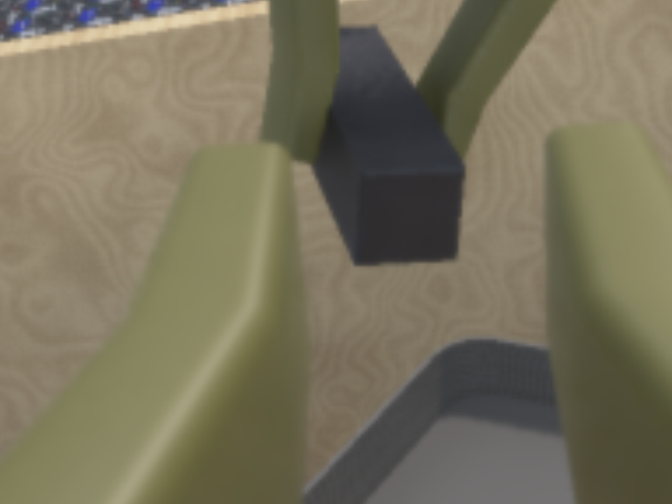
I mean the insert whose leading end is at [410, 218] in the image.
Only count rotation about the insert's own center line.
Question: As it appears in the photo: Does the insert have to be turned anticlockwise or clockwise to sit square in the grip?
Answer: Clockwise
